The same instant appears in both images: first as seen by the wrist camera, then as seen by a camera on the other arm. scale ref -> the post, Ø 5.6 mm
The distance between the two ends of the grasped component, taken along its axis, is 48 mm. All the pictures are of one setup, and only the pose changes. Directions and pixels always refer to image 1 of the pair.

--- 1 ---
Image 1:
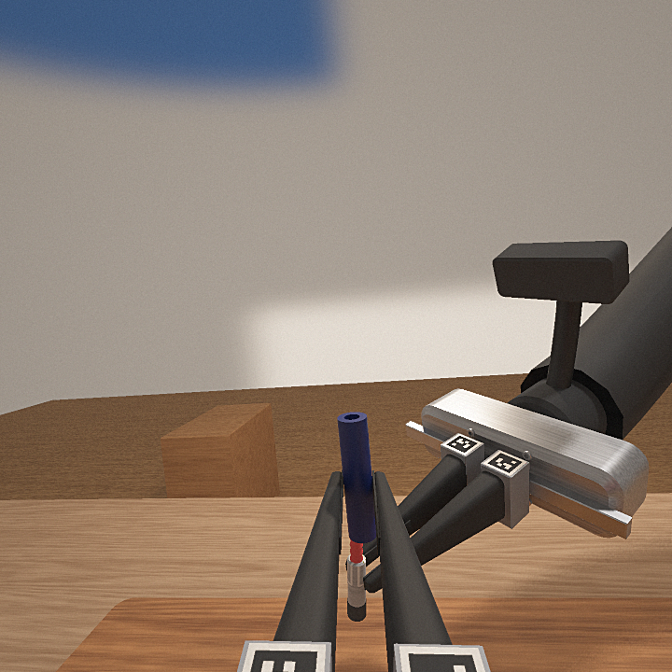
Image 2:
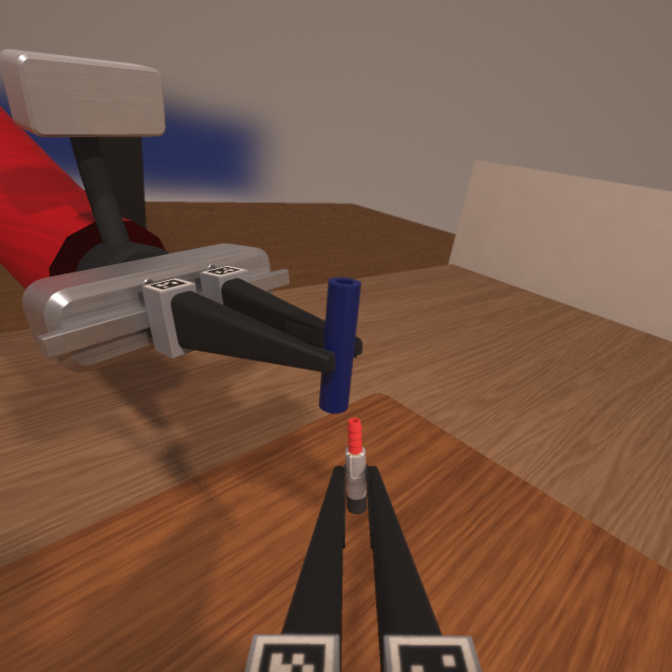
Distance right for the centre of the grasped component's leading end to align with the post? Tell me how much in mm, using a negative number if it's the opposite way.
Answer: -2.7
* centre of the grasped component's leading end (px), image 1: (362, 535)
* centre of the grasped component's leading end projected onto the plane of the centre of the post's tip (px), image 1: (363, 545)

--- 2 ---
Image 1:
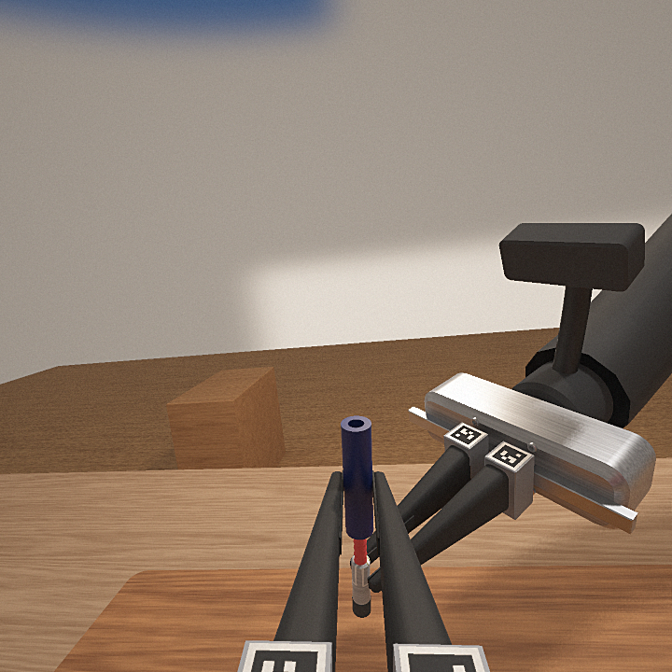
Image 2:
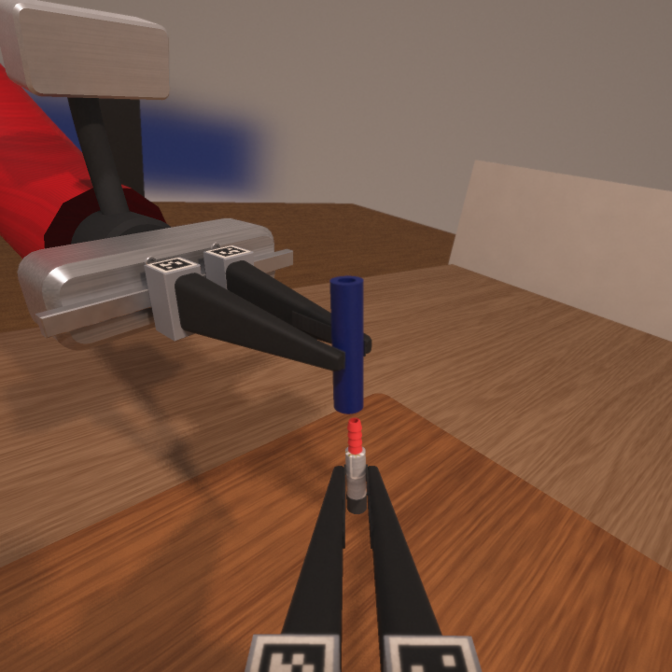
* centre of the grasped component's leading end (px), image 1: (359, 529)
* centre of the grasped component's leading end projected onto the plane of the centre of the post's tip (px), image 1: (359, 540)
